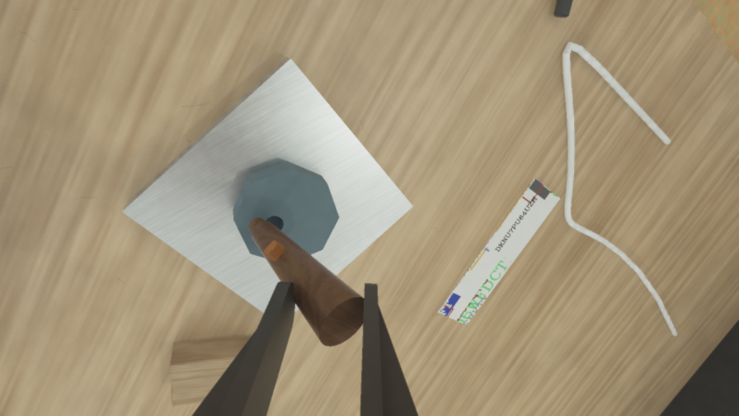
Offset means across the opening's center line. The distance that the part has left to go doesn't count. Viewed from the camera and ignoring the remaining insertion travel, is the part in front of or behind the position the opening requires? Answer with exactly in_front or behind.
in_front
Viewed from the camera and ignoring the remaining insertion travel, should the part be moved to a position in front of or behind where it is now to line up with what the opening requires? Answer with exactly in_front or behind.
behind
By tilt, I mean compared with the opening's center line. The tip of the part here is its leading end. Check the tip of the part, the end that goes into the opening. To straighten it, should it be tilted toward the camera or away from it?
Away from it
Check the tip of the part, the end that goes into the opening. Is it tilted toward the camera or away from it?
Toward the camera
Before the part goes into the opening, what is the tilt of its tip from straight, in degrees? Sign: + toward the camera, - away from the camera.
+12°
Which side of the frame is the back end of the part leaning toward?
Right
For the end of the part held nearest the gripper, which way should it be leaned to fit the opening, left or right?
left
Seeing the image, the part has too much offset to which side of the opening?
The left
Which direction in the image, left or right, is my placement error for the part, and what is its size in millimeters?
Left, 8 mm
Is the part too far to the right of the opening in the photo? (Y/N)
N
